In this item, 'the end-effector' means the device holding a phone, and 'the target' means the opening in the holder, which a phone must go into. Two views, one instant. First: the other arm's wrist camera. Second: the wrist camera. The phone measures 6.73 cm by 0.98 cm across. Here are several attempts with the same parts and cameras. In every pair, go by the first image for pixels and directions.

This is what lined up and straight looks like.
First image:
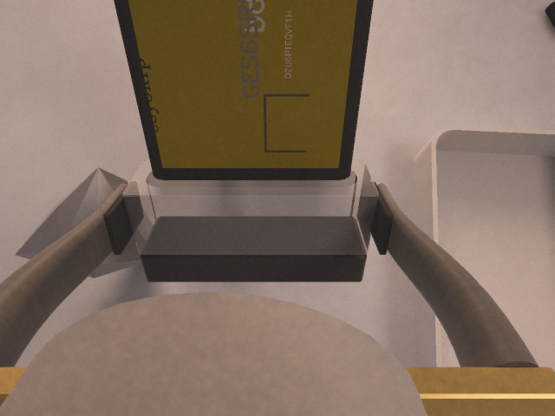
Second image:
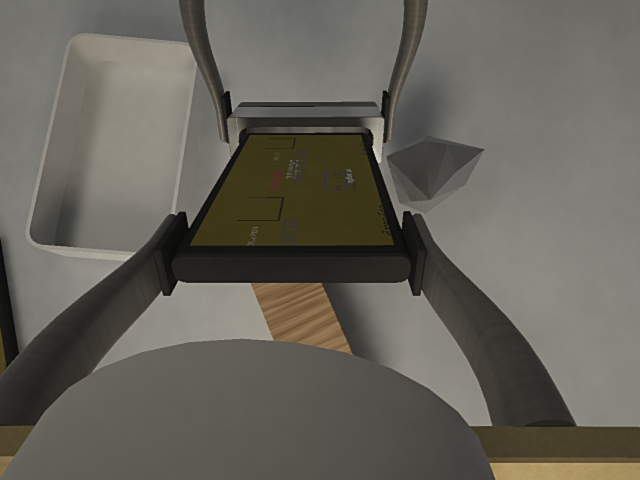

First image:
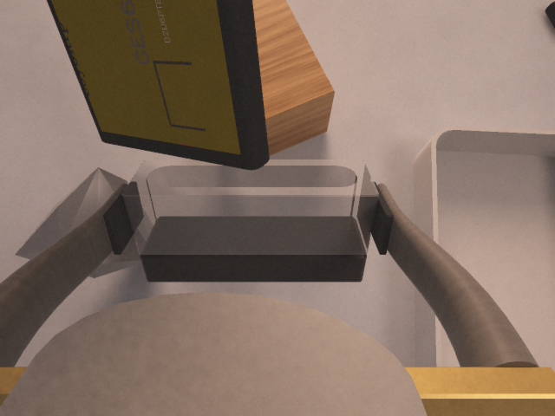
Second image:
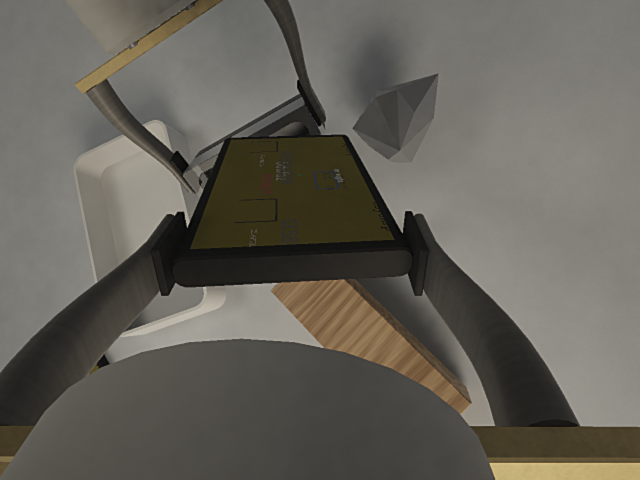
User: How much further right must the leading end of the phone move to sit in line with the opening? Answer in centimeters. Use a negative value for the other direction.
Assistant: 2.37
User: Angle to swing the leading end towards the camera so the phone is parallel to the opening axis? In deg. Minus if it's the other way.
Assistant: -1
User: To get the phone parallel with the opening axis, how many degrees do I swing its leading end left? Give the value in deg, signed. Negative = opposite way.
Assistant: 5
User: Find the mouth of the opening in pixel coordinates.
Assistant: [252, 175]

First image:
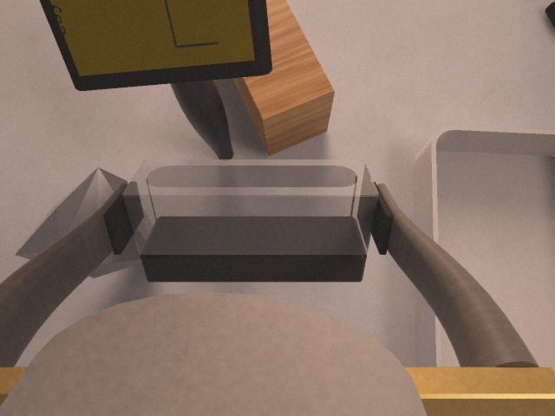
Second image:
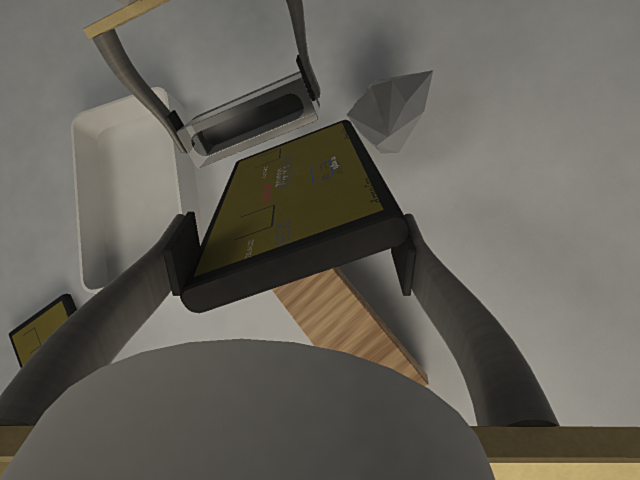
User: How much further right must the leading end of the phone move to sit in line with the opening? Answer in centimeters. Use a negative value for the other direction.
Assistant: 2.30
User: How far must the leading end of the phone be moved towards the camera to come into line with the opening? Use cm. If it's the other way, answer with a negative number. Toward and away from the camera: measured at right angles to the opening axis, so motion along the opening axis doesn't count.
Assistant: 2.04
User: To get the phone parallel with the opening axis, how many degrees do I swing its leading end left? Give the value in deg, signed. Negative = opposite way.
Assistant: 5
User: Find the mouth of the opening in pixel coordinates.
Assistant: [252, 175]
